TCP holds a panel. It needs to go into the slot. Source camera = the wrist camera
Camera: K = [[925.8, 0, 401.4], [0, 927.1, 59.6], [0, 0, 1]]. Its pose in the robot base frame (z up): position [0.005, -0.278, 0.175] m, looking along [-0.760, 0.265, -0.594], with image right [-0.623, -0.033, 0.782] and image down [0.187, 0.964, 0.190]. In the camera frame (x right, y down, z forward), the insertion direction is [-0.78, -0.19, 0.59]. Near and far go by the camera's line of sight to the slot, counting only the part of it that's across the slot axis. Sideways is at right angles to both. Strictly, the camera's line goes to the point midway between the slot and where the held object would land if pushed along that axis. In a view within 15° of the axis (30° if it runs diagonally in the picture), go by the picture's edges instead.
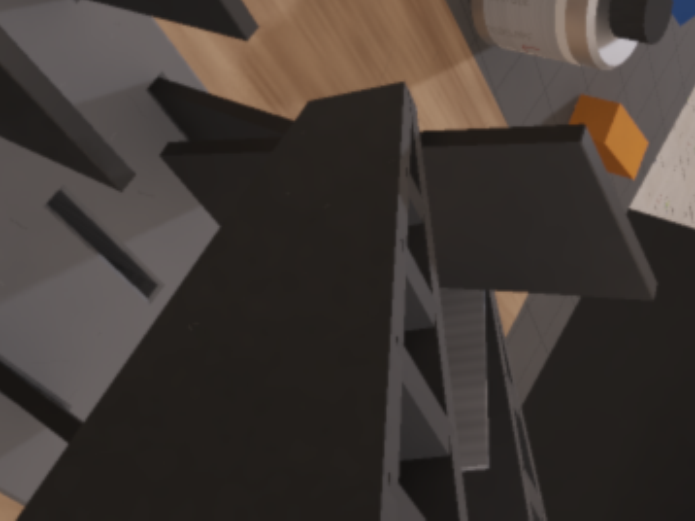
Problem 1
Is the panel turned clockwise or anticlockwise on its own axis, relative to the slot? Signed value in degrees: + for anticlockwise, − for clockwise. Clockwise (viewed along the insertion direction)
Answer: -3
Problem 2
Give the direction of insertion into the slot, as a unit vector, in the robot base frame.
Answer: [0.00, 0.00, -1.00]
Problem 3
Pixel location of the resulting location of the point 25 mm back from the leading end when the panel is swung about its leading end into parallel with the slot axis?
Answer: [333, 263]
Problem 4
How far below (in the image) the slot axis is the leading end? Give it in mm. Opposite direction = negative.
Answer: -12.6
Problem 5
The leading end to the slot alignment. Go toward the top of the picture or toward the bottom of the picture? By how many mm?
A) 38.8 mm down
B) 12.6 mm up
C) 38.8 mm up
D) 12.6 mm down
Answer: D
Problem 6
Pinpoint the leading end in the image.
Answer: [217, 213]
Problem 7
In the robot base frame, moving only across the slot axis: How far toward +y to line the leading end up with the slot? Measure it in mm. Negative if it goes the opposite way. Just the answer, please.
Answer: 12.5
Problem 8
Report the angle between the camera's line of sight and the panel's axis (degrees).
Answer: 47
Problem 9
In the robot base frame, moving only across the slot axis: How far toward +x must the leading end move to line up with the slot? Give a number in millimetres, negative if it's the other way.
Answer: 4.6
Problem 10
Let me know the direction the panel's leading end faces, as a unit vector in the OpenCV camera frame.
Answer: [-0.84, 0.08, 0.53]
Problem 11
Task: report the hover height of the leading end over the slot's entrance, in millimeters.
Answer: 23.5
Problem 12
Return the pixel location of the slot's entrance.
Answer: [108, 248]
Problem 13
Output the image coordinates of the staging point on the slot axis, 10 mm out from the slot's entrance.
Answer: [144, 266]
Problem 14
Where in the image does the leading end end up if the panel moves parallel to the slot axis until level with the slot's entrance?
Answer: [127, 174]
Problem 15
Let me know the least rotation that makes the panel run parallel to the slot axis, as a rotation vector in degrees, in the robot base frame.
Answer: [-14, 8, 0]
